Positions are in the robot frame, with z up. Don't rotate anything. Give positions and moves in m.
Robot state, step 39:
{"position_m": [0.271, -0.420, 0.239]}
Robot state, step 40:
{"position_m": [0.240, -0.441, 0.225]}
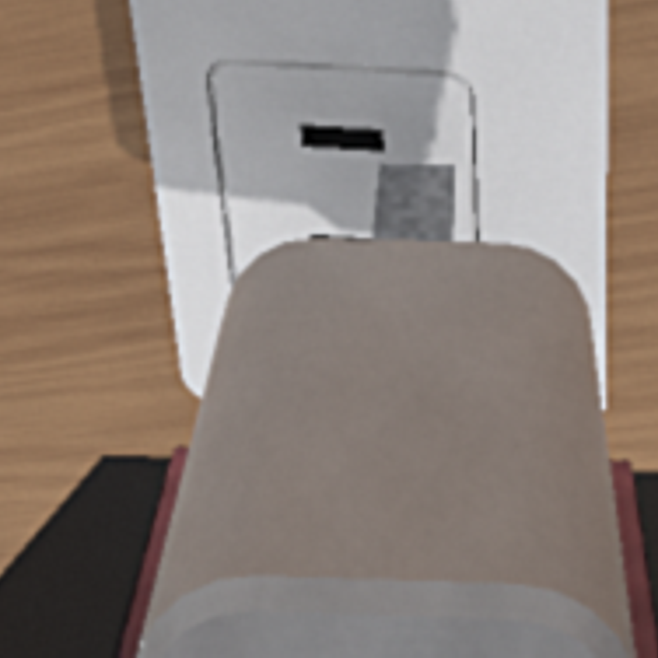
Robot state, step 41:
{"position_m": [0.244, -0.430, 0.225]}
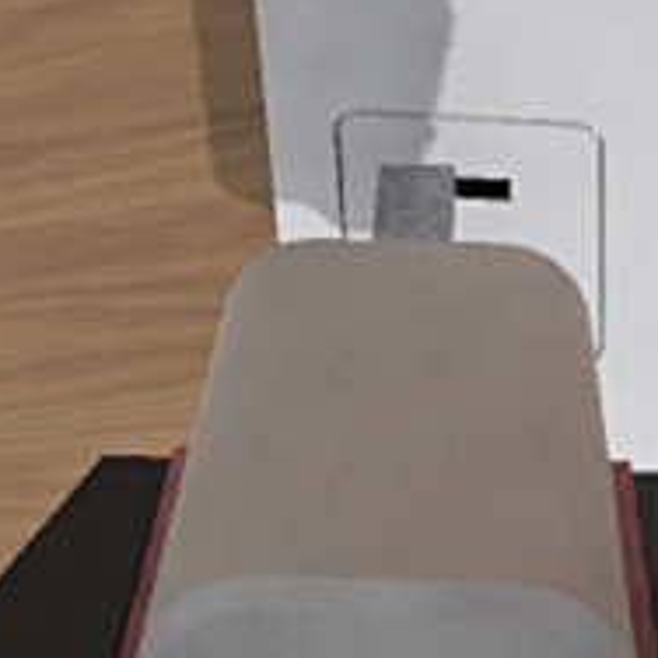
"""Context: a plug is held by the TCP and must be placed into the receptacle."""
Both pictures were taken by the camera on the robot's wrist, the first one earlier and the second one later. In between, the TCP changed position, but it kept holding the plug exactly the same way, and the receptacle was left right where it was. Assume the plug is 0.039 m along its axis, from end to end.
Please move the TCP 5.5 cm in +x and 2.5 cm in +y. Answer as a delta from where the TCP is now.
[0.055, 0.025, 0.000]
